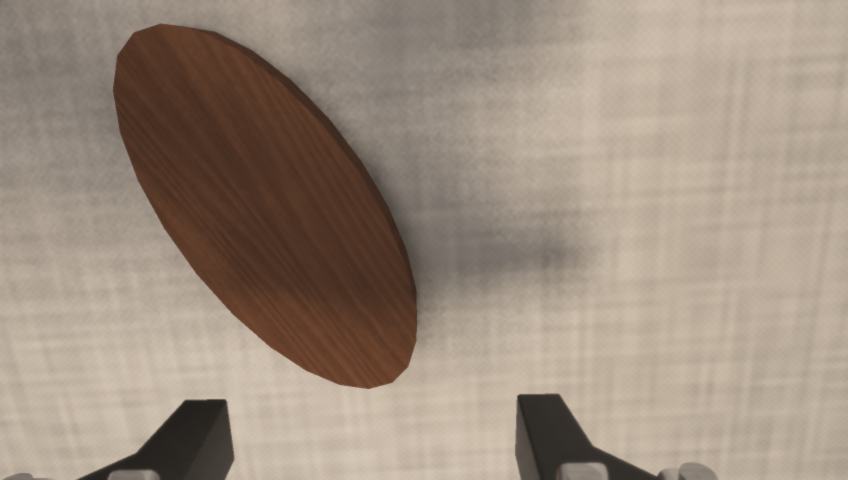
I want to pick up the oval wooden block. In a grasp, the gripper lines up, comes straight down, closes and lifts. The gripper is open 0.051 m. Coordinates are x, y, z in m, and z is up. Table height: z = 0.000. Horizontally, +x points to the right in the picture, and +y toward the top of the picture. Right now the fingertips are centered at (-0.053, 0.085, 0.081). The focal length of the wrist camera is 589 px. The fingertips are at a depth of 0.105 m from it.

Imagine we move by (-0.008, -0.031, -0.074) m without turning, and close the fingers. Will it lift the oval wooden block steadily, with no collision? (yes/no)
no

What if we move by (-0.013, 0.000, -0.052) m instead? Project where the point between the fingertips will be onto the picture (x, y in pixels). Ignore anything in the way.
(340, 309)

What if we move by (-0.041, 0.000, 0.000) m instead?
(145, 428)

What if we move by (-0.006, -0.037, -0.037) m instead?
(366, 464)

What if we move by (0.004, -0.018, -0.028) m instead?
(400, 420)

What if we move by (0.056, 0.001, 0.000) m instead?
(685, 420)

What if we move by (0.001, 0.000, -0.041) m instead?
(392, 328)
